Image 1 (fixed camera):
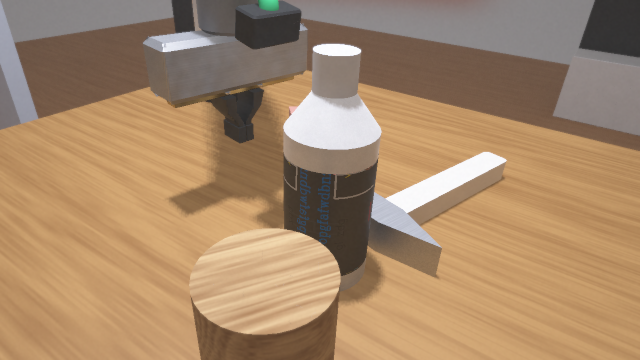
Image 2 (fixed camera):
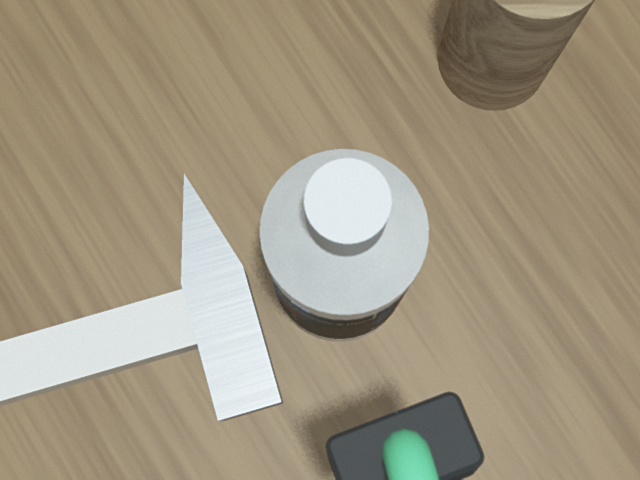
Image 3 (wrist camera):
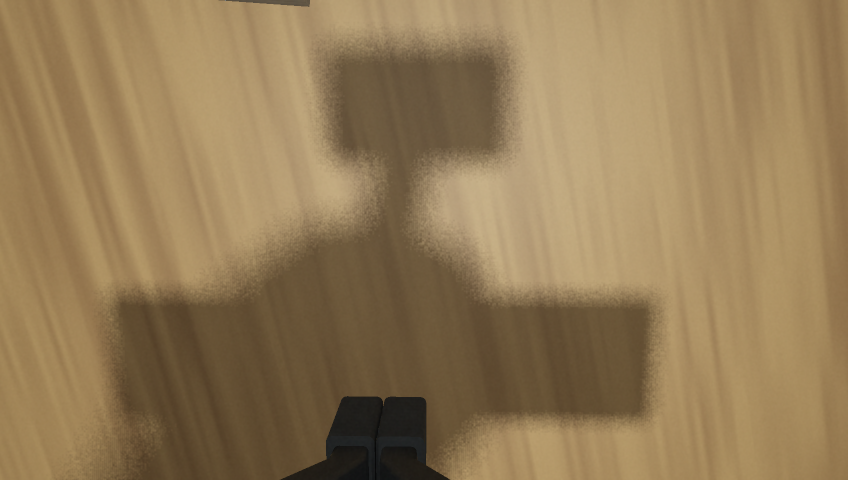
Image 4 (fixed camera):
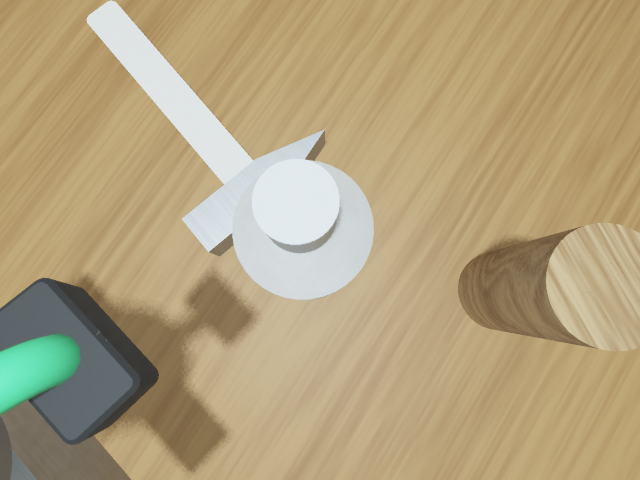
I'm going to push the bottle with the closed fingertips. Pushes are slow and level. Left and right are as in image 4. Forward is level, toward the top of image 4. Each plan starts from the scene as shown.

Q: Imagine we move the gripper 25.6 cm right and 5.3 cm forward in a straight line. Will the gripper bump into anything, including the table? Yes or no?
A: Yes

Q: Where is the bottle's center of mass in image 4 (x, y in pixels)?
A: (306, 242)

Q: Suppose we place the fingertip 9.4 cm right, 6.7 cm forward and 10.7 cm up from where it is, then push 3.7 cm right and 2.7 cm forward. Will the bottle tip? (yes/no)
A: yes
